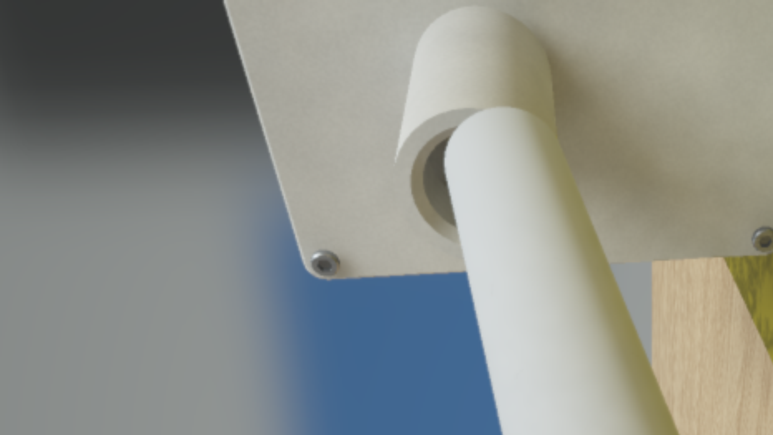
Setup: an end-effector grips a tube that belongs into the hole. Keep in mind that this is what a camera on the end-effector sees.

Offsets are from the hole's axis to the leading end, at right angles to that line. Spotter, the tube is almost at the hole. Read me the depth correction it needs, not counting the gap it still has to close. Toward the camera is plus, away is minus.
-10 mm
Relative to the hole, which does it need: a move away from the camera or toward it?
away
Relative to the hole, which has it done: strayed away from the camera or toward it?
toward
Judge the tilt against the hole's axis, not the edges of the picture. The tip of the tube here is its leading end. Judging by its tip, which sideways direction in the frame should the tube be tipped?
Right
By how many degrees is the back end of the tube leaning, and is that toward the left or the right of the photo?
8°, toward the right.
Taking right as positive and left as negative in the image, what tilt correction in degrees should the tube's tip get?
8°
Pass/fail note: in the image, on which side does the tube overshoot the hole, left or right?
Right
